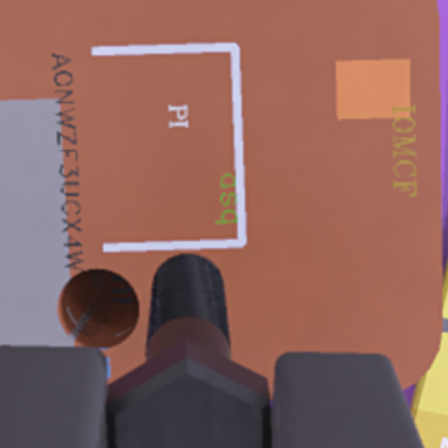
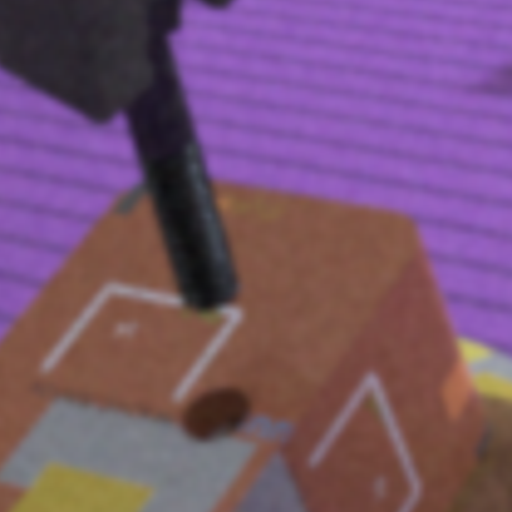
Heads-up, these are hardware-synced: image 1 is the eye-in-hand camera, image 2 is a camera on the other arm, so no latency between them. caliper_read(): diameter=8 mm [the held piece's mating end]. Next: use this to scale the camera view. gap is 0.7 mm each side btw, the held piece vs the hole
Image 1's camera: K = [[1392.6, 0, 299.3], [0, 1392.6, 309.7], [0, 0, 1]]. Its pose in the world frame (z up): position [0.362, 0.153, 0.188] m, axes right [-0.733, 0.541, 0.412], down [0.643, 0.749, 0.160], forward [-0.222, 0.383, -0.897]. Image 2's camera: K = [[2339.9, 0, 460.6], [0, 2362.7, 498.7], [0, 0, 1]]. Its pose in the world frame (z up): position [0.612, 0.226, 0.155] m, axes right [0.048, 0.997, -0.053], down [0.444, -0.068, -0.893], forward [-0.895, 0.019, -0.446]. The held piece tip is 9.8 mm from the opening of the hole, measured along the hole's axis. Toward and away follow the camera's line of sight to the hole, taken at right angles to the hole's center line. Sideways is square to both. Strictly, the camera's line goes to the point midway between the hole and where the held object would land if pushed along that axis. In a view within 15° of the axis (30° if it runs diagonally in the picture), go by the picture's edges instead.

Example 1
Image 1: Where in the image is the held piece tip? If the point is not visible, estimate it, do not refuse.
[187, 287]

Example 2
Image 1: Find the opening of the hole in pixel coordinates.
[98, 309]

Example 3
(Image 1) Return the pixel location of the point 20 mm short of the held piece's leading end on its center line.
[188, 343]

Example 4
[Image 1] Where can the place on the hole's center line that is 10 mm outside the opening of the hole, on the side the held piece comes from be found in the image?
[87, 326]

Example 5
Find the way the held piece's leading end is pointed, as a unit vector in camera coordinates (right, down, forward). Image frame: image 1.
[-0.08, -0.28, 0.96]

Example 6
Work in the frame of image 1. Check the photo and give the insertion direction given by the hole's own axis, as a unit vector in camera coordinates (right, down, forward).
[-0.02, -0.19, 0.98]

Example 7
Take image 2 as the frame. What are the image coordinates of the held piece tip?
[211, 293]

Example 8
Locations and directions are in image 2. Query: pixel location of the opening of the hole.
[216, 414]

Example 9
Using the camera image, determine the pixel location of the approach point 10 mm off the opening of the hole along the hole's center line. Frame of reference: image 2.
[189, 357]

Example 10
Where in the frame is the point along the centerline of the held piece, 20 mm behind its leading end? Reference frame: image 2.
[173, 167]

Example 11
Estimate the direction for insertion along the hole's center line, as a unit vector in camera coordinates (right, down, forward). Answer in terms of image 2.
[0.26, 0.66, 0.70]

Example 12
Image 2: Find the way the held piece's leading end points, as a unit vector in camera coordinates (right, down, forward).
[0.15, 0.68, 0.72]

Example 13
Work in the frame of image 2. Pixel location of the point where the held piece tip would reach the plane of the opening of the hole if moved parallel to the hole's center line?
[236, 348]

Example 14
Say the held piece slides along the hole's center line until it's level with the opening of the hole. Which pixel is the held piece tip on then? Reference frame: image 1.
[192, 272]

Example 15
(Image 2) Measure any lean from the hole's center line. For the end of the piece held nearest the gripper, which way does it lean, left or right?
right

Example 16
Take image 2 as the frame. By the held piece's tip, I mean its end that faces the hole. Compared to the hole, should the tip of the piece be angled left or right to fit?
Right.

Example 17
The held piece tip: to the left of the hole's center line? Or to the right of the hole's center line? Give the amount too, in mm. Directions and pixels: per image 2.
right, 5.8 mm

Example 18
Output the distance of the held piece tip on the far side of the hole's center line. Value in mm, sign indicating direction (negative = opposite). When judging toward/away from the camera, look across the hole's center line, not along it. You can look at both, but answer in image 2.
10.1

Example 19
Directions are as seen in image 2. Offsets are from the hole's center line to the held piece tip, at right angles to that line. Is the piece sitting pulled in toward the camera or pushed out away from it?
Pushed out away from the camera, 10.1 mm.
